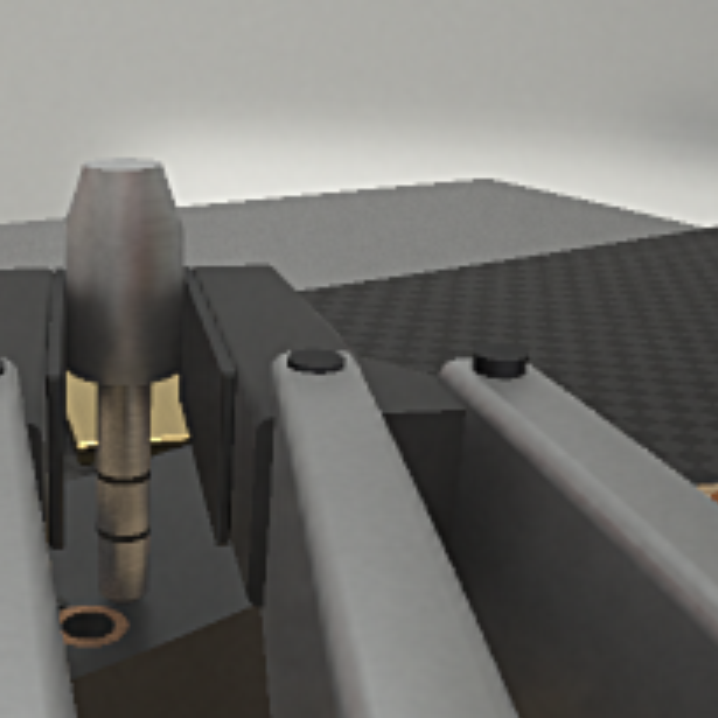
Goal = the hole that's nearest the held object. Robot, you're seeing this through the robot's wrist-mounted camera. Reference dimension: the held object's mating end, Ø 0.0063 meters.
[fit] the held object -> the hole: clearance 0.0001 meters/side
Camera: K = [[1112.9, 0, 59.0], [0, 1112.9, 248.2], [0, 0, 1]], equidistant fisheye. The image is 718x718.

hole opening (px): (88, 625)
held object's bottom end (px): (123, 594)
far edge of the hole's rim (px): (88, 611)
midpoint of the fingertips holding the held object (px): (122, 335)
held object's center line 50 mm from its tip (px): (123, 192)
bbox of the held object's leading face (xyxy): [105, 586, 141, 603]
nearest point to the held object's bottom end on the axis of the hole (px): (88, 615)
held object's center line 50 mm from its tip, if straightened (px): (123, 192)
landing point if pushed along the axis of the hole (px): (123, 604)
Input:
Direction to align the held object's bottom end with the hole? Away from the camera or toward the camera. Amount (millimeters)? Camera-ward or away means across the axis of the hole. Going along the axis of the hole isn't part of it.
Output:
toward, 4.9 mm
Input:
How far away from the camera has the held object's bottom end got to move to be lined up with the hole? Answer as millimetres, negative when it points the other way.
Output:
-4.9
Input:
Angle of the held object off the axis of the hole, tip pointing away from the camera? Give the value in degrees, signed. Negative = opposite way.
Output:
0
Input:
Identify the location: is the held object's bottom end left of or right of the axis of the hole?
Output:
right
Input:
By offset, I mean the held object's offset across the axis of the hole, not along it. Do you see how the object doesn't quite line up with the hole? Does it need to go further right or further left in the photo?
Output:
It needs to go further left.
